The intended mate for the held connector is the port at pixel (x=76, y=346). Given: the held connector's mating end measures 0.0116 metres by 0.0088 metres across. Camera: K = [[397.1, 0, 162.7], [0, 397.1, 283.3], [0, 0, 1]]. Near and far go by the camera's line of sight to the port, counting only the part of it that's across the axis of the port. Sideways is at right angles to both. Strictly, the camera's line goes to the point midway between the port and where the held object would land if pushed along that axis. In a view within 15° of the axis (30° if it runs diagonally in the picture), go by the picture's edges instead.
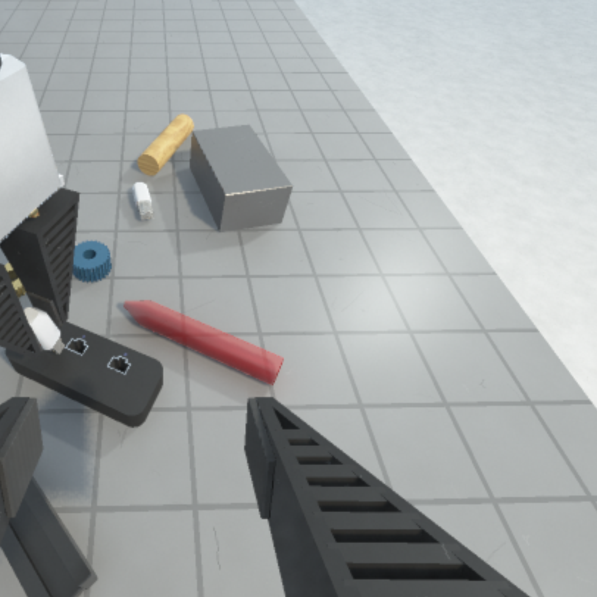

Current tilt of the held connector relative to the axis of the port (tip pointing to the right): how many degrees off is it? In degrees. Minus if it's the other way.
8

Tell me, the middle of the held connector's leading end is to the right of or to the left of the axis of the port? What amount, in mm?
Left, 13 mm

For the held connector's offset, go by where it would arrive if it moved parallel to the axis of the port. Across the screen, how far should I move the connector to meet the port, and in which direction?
13 mm to the right

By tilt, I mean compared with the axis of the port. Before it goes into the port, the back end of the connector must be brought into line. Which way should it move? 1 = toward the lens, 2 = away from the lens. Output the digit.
2

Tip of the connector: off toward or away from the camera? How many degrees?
Away, 7°
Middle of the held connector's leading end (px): (54, 346)
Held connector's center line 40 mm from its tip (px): (32, 320)
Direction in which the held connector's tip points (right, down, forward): [0.06, 0.50, 0.87]
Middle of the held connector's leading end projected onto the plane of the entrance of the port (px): (56, 352)
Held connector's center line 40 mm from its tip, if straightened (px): (40, 309)
